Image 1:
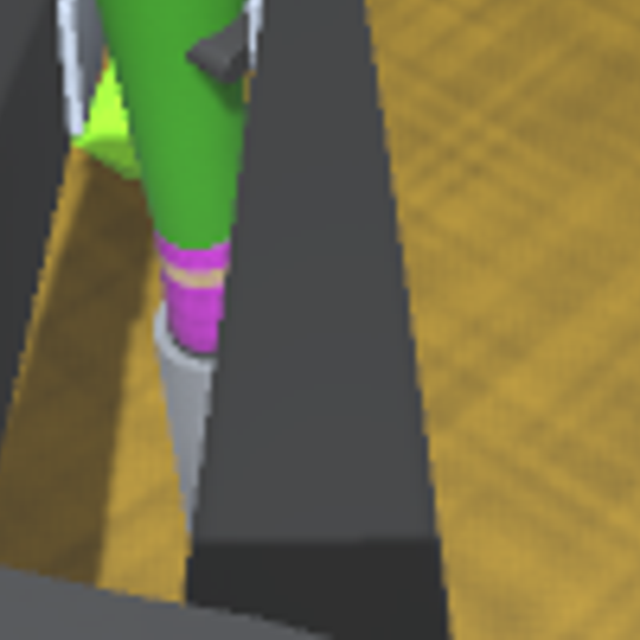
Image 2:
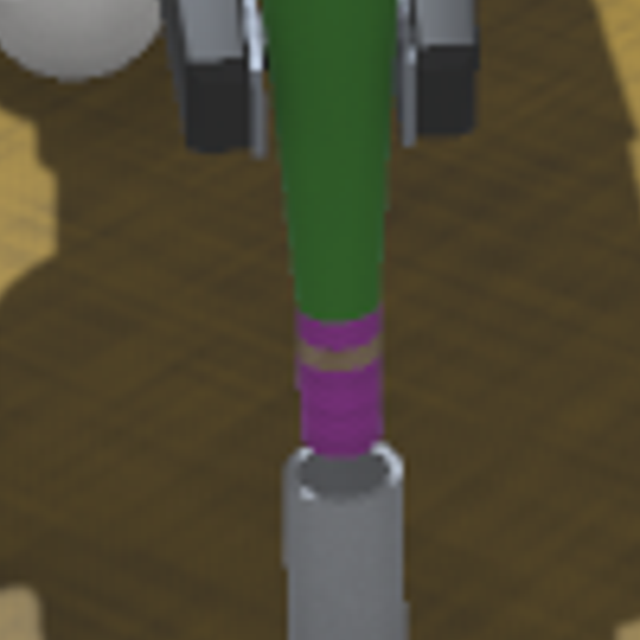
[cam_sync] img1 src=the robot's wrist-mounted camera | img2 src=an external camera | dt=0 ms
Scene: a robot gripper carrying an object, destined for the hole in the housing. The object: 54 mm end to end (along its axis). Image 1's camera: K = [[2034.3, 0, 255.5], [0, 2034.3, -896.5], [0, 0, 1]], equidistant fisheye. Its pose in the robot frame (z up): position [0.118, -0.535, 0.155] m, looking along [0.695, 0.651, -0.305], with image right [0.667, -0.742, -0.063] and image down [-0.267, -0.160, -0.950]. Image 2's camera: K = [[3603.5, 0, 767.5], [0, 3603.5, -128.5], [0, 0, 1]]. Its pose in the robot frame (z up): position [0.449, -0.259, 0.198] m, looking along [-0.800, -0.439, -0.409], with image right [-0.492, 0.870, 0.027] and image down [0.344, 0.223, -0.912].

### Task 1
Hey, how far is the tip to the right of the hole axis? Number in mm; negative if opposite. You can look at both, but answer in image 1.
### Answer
-0.3
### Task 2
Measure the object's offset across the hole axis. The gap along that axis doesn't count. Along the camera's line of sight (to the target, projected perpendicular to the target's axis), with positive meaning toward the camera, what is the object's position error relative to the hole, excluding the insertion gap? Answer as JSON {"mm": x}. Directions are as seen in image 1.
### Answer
{"mm": 1.7}
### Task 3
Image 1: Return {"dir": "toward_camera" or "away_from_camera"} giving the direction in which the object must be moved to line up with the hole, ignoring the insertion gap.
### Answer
{"dir": "away_from_camera"}
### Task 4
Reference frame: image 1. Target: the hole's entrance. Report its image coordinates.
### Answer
[216, 324]
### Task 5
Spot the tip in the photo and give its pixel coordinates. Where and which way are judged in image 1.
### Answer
[212, 320]
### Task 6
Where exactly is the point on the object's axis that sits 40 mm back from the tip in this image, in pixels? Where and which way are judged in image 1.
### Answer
[175, 26]
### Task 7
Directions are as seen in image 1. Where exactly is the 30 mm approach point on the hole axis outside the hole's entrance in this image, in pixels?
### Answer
[190, 117]
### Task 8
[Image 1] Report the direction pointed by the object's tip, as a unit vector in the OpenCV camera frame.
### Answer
[0.06, 0.95, 0.30]
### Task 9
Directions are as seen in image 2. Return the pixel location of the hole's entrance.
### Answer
[343, 470]
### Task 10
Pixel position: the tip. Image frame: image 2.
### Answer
[341, 436]
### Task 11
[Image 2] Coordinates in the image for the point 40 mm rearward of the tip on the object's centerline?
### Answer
[332, 82]
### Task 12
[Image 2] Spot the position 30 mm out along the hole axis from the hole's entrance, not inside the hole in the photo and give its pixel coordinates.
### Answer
[336, 208]
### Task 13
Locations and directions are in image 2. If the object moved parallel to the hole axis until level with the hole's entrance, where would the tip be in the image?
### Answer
[342, 460]
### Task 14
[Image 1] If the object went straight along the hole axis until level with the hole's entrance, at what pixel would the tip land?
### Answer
[214, 338]
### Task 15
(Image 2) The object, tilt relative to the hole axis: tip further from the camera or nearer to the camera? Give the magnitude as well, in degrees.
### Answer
0 degrees
